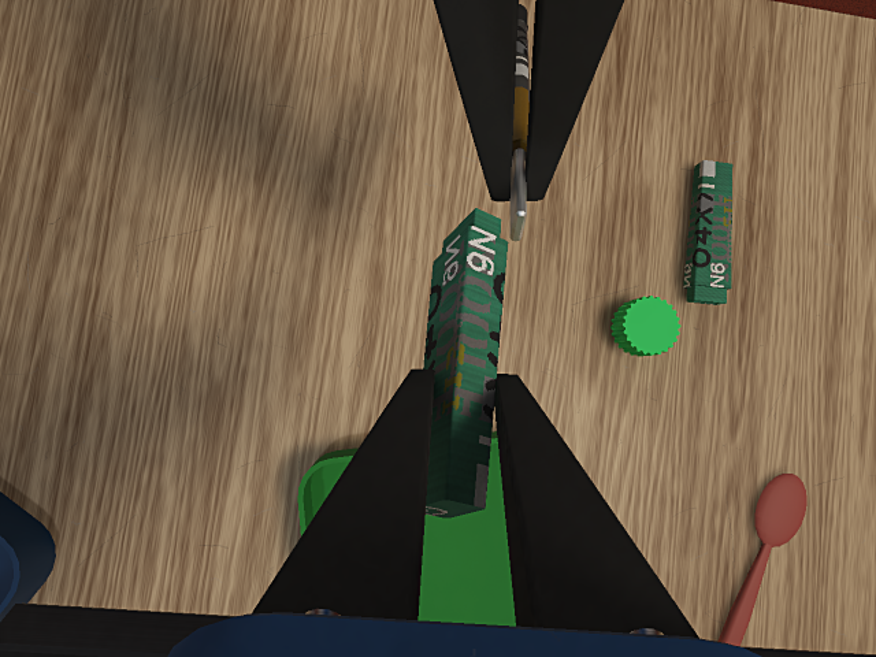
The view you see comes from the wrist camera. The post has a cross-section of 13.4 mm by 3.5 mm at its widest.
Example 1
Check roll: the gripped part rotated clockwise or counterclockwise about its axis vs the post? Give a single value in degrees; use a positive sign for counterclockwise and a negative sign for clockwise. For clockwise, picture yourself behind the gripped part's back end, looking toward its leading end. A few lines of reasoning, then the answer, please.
Across its leading end, its midline runs from (458, 224) to (484, 236)
Matched to the post, that would run from (456, 229) to (486, 231)
So it's rolled about 27° clockwise
So: -27
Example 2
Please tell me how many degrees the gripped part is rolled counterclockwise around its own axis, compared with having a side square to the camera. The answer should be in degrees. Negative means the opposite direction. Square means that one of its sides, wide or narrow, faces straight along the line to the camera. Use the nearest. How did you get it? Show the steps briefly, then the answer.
Across its leading end, its midline runs from (458, 224) to (484, 236)
Square to the camera, that would run from (456, 229) to (486, 231)
So it's rolled about 28° clockwise
So: -28
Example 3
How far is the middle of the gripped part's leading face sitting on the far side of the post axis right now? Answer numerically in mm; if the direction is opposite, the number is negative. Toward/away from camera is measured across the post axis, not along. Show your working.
Leading end at (471, 230), post at (518, 228)
Gap along the axis ≈ 2.8 mm
Pushed straight on, it lands at (471, 222)
Its miss has a component of 6.7 px towards the camera
Scale that way ≈ 2.24 px/mm
Offset = 6.7 / 2.24 = 3.0 mm
So: -3.0
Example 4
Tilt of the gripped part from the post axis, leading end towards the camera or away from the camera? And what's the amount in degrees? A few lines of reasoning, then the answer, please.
Leading end at (471, 230)
50 mm back along its center line: (456, 390)
If it were straight, that would be at (466, 390)
The difference has a component of 0.8 px away from the camera
At about 1.66 px/mm, that's 0.8 / 1.66 = 0.5 mm
Its back end leans asin(0.5 / 50) = 1° that way, so its leading end points towards the camera
So: 1 deg towards
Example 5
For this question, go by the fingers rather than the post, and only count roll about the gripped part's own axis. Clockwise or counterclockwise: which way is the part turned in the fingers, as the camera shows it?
clockwise
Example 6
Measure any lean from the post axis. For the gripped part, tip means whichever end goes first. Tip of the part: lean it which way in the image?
Left
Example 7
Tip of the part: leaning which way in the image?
Right
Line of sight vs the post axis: 50 deg
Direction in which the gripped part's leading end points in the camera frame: [0.10, -0.87, 0.48]
